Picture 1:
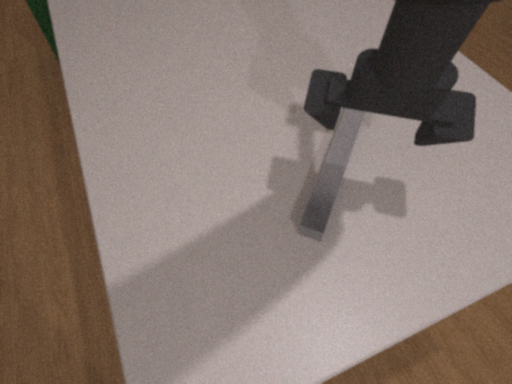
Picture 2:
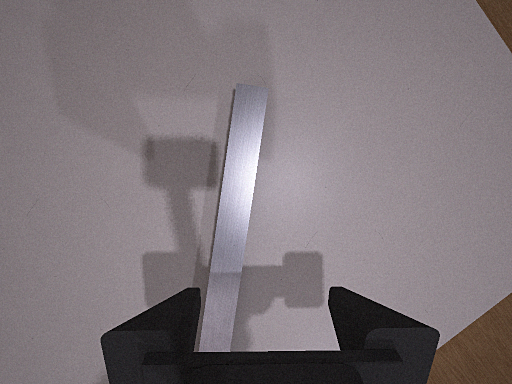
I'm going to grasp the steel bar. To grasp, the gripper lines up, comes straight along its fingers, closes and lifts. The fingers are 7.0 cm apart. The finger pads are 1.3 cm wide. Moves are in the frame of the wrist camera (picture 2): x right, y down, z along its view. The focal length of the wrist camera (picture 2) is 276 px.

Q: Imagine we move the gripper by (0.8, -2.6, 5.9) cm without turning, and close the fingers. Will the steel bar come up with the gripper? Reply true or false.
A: false

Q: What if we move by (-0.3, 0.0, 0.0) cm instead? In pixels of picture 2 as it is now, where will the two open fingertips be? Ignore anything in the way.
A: (194, 296) and (322, 295)

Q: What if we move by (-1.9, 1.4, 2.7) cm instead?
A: (180, 302) and (288, 301)

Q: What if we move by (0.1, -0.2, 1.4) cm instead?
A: (207, 283) and (323, 282)

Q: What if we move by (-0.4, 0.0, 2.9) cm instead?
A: (203, 279) and (310, 279)

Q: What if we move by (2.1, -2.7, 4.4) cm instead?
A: (242, 234) and (341, 234)

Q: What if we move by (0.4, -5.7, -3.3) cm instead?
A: (193, 190) and (357, 191)

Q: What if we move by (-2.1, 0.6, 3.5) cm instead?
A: (179, 285) and (283, 285)

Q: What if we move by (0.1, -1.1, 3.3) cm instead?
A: (212, 261) and (317, 260)
